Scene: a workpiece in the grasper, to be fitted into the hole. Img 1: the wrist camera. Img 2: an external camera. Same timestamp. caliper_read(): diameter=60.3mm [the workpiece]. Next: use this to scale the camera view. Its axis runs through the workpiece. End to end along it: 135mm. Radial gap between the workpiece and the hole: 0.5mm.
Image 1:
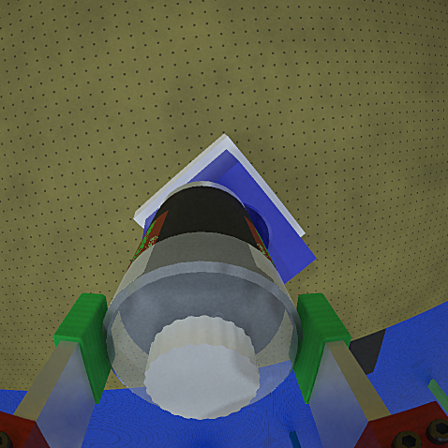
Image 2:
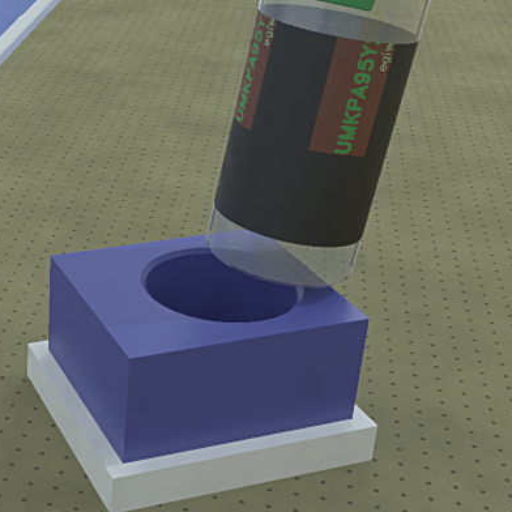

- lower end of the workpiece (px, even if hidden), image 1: (202, 226)
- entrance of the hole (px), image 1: (227, 245)
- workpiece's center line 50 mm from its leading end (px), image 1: (202, 257)
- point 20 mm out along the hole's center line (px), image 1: (233, 259)
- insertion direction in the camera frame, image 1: [-0.10, -0.34, 0.93]
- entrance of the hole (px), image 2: (221, 282)
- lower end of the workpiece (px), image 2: (276, 257)
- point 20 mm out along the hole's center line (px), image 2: (225, 238)
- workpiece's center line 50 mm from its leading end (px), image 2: (306, 143)
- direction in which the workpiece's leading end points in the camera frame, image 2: [-0.15, 0.91, 0.38]
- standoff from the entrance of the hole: 6.6 mm
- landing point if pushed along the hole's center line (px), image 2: (275, 271)
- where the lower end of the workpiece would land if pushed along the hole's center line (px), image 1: (201, 222)
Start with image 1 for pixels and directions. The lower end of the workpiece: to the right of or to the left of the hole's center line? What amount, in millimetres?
left, 12.6 mm
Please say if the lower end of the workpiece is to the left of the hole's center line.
yes
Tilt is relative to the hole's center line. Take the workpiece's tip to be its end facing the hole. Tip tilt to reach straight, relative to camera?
7.4° toward the camera.
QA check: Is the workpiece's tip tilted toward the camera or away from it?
The tip is tilted 7.4° away from the camera.
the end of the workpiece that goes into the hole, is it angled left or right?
right
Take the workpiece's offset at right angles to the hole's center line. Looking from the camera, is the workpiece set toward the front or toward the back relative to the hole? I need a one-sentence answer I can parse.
It is set toward the front.
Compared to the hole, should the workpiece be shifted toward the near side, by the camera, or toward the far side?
Toward the far side, 22.9 mm.
